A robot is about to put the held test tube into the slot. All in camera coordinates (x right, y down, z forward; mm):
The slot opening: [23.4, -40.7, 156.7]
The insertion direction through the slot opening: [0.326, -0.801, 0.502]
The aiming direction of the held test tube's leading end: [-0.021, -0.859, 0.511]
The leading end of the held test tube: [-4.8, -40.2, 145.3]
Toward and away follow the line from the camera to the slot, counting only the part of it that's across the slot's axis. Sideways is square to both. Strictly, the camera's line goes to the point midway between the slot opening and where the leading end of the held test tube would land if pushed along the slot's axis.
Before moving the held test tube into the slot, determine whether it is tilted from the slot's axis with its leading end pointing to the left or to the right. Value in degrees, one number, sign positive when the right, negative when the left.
-20
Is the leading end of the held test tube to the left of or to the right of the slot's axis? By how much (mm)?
Left, 26.2 mm
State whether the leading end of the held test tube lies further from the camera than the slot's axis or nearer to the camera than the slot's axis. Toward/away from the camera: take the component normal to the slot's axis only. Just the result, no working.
Nearer
